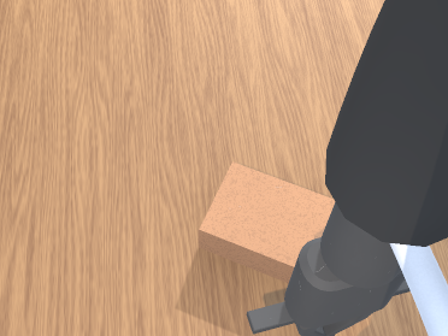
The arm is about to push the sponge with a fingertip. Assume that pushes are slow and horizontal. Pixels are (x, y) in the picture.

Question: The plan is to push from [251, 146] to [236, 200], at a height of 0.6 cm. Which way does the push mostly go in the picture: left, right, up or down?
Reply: down

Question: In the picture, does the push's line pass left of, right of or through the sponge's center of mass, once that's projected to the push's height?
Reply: Left of it

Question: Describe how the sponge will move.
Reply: It slides, and turns counterclockwise by about 20° (seen from above).
